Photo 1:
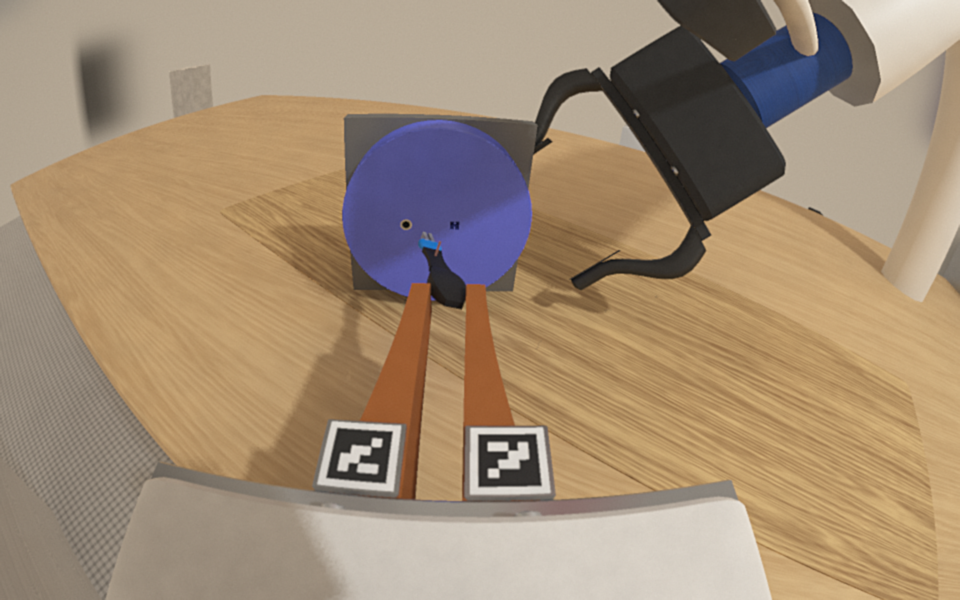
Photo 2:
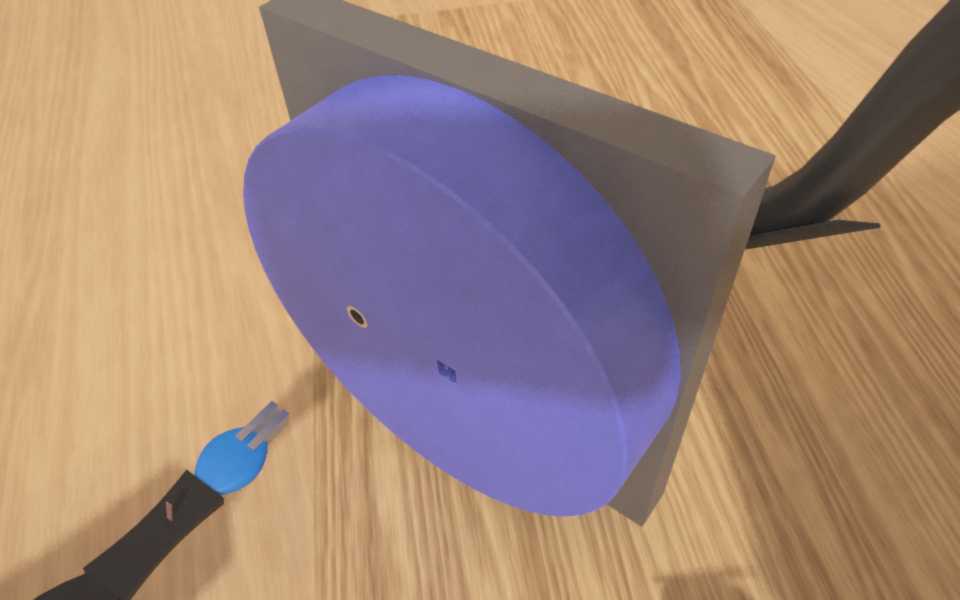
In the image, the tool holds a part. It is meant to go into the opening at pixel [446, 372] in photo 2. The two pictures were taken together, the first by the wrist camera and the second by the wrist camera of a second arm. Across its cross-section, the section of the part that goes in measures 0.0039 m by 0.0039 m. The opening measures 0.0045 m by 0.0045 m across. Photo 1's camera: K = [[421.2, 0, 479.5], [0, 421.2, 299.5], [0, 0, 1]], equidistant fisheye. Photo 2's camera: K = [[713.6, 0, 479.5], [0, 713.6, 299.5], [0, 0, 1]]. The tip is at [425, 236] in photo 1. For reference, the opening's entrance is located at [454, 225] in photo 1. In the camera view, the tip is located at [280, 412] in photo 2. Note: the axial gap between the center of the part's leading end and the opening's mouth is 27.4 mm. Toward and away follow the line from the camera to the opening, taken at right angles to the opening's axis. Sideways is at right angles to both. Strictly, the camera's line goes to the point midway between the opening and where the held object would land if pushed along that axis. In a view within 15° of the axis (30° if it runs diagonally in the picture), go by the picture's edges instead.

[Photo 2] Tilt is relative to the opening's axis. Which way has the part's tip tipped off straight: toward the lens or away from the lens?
Away from the lens, by 11°.
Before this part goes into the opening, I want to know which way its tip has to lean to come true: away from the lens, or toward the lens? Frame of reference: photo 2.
Toward the lens
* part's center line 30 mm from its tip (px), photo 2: [140, 551]
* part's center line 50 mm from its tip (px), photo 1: [447, 288]
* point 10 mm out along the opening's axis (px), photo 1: [455, 234]
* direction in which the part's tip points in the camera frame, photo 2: [0.49, -0.57, 0.66]
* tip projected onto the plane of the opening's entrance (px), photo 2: [387, 314]
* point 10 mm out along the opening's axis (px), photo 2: [412, 407]
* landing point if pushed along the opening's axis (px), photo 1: [426, 211]
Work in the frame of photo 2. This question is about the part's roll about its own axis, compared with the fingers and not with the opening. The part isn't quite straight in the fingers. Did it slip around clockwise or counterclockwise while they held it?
It slipped around clockwise, 19 degrees.
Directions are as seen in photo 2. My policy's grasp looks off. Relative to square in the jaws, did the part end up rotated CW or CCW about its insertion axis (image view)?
CW
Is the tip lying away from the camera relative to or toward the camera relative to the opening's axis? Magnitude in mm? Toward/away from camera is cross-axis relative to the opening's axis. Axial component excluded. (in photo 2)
away, 1.0 mm
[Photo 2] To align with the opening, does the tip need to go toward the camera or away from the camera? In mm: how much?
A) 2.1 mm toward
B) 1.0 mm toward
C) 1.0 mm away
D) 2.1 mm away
B
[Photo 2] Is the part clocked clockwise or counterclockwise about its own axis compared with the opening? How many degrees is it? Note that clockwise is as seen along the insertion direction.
clockwise, 17 degrees
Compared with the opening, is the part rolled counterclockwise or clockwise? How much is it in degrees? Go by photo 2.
clockwise, 17 degrees
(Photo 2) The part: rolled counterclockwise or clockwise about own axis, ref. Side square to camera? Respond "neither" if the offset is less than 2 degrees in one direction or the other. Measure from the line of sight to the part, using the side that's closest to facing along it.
counterclockwise
